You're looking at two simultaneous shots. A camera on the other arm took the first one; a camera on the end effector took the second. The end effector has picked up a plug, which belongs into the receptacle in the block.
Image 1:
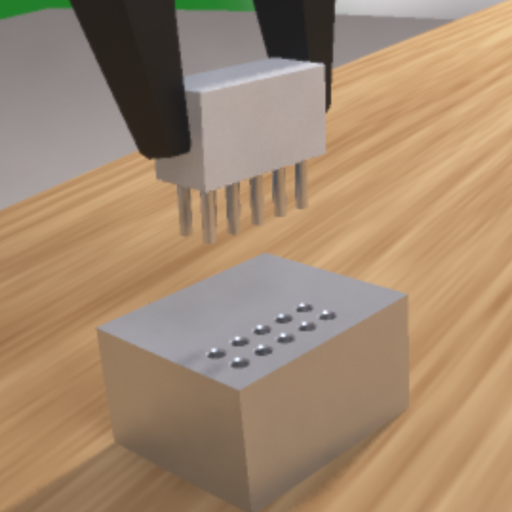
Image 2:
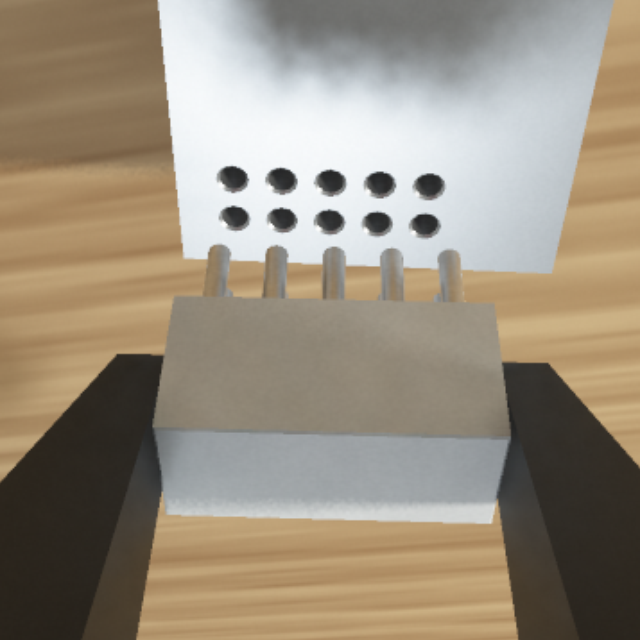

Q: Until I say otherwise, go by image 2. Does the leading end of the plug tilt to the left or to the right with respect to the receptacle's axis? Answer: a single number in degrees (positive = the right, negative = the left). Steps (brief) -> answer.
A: Leading end at (333, 276)
30 mm back along its center line: (330, 437)
If it were straight, that would be at (323, 435)
The difference has a component of 7.0 px to the right
At about 8.08 px/mm, that's 7.0 / 8.08 = 0.9 mm
Its rear end leans asin(0.9 / 30) = 2° that way, so its leading end points to the left
=> -2
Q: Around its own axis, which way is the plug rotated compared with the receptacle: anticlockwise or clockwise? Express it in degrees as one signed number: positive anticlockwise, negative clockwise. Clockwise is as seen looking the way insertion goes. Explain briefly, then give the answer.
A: Across its leading end, its midline runs from (210, 274) to (456, 279)
Matched to the receptacle, that would run from (210, 274) to (456, 279)
So it's rolled about 0°
=> 0
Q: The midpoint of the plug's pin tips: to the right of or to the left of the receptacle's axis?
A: Right
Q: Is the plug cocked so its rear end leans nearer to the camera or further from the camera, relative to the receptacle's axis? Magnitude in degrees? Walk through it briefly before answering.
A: If it were straight, the plug would be seen about 41° from end-on
It's seen about 41° from end-on
Its rear end leans 41 - 41 = 0°
=> 0°
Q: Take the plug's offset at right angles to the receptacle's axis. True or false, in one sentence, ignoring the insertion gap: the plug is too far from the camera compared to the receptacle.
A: False, it is not too far from the camera.
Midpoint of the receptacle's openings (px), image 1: (273, 334)
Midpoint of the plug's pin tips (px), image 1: (246, 220)
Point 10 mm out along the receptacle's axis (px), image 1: (270, 297)
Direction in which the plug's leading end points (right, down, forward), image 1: [0.00, 0.95, 0.30]
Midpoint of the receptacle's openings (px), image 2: (329, 203)
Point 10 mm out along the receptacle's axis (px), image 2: (327, 241)
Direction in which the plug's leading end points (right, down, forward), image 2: [0.03, -0.75, 0.67]
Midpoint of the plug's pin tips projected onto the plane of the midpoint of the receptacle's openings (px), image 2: (340, 161)
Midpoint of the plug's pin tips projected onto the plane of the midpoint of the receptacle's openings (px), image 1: (254, 323)
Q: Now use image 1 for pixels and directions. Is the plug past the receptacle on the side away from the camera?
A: Yes
